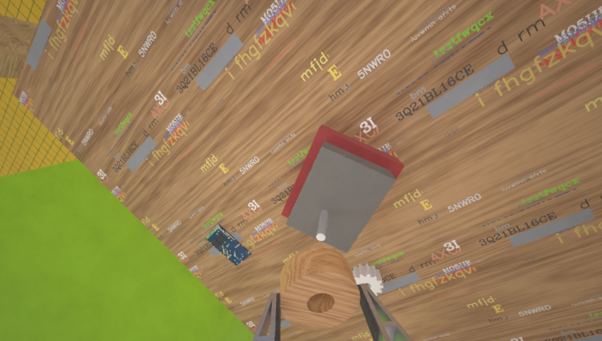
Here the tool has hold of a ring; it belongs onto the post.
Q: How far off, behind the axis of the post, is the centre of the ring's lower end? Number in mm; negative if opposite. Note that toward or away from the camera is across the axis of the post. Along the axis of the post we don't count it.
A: 3.8
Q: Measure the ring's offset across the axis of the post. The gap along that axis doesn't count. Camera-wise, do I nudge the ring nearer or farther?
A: nearer
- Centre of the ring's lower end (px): (315, 275)
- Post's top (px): (320, 237)
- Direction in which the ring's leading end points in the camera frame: [-0.08, -0.35, 0.93]
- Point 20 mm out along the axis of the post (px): (317, 257)
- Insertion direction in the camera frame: [0.19, -0.33, 0.92]
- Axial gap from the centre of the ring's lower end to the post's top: 30.6 mm
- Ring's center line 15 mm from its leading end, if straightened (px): (312, 298)
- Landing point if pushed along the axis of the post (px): (320, 241)
